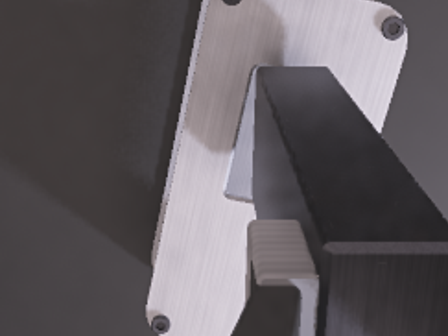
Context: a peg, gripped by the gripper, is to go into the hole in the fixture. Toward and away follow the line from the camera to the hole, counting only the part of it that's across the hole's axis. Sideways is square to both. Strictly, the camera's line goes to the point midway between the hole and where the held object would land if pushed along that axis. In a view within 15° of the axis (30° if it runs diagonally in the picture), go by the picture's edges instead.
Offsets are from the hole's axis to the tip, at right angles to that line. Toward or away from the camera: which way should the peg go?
Away from the camera
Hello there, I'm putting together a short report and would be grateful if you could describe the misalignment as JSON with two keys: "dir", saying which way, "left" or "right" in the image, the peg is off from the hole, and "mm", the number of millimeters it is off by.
{"dir": "right", "mm": 4.1}
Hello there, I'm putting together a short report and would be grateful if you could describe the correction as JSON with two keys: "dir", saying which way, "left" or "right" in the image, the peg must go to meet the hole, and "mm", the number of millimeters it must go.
{"dir": "left", "mm": 4.1}
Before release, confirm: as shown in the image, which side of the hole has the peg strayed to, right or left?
Right
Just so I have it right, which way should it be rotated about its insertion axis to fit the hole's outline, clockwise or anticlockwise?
Clockwise
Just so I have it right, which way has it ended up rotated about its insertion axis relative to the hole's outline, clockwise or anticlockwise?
Anticlockwise
